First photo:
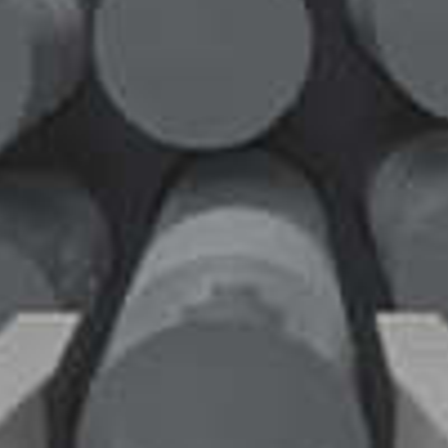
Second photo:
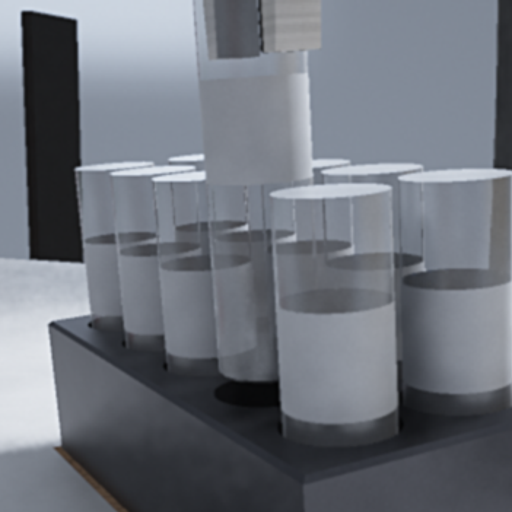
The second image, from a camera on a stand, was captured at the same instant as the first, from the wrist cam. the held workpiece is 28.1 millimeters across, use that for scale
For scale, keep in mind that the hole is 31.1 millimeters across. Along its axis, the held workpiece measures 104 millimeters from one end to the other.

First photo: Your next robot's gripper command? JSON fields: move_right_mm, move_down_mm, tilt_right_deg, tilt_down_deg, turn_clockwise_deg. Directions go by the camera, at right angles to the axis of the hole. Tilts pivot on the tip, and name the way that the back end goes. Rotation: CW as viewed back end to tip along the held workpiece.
{"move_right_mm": -0.9, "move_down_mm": 0.3, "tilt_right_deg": 0, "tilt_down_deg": 0, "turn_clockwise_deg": 0}
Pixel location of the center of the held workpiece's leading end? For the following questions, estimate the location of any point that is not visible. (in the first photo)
[243, 229]
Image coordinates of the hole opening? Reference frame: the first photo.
[239, 224]
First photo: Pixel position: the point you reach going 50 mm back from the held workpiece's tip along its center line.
[236, 307]
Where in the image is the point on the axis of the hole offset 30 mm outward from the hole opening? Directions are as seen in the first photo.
[234, 264]
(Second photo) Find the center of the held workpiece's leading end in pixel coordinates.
[270, 369]
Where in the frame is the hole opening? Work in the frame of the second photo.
[269, 389]
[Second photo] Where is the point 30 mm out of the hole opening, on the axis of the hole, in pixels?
[262, 284]
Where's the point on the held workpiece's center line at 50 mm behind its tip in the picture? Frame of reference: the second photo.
[259, 187]
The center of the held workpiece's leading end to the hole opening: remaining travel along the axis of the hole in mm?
6.1 mm
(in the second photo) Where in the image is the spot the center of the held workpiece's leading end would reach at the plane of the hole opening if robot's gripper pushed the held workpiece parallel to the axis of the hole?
[271, 390]
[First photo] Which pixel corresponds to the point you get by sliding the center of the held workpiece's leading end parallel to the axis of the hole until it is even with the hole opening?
[243, 222]
